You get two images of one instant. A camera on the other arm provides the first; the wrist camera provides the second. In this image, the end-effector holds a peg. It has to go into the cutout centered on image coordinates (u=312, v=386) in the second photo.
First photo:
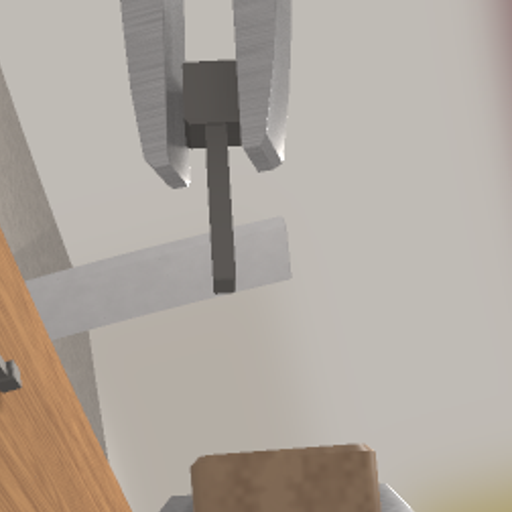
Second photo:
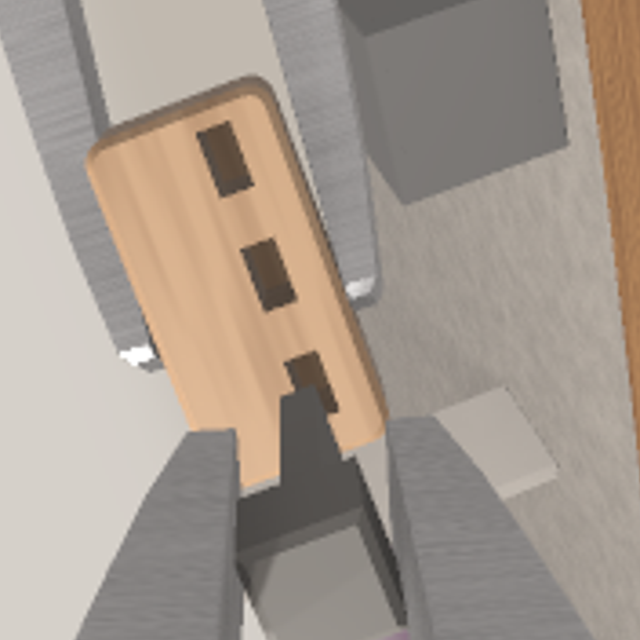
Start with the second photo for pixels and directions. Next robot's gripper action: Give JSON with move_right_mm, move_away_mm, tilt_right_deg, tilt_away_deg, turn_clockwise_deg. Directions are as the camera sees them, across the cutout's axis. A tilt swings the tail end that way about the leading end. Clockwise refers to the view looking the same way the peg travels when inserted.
{"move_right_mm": 0.5, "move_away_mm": 6.7, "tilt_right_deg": 0, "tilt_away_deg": 0, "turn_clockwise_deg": 1}
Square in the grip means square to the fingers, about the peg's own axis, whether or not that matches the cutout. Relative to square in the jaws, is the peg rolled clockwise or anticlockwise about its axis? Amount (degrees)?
anticlockwise, 17 deg
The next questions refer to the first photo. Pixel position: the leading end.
(224, 286)
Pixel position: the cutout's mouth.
(246, 484)
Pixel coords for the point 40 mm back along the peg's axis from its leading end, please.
(214, 104)
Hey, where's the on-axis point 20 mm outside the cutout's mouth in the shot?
(238, 379)
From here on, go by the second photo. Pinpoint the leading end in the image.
(310, 423)
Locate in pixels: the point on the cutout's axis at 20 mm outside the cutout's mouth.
(315, 432)
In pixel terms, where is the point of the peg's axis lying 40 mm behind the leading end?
(319, 562)
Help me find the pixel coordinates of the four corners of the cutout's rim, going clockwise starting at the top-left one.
(283, 361), (316, 349), (340, 411), (307, 423)
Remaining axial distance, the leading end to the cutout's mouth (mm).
36.6 mm
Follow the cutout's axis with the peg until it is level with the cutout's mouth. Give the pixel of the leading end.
(305, 339)
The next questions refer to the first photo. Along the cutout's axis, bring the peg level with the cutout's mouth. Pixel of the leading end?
(239, 480)
